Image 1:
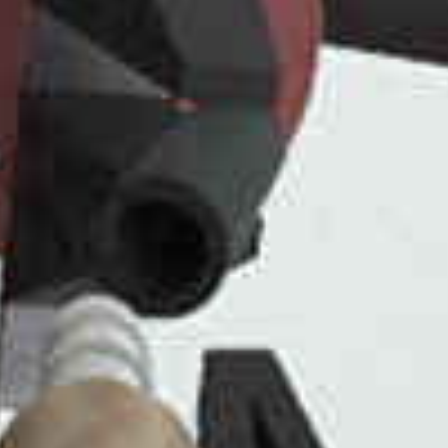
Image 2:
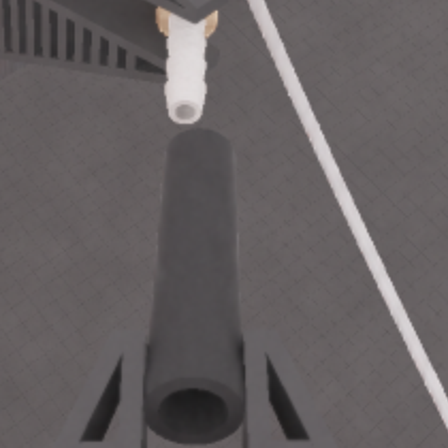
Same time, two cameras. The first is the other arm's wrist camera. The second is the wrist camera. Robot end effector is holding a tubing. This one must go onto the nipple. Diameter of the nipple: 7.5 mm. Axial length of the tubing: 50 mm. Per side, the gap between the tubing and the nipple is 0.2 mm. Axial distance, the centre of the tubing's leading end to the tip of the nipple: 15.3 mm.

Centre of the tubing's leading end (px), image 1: x=157, y=249
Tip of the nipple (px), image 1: x=96, y=336
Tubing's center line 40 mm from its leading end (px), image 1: x=221, y=159
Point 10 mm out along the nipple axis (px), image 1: x=96, y=295
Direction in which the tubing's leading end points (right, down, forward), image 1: [-0.19, 0.02, -0.98]
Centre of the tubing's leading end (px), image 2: x=199, y=157
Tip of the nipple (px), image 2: x=185, y=112
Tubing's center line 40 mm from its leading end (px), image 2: x=195, y=345
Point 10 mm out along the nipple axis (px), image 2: x=184, y=152
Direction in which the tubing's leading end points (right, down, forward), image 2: [0.02, -0.53, 0.85]
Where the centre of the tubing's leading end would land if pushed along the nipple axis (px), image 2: x=199, y=93
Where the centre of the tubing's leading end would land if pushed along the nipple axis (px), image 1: x=164, y=306
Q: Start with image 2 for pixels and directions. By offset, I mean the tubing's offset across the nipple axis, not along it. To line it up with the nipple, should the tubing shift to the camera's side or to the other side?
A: the other side
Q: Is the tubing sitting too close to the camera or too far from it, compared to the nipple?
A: Too close
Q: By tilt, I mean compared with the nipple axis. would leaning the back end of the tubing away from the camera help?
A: yes
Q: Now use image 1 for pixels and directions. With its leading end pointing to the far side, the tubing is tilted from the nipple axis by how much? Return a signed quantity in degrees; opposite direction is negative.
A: -3
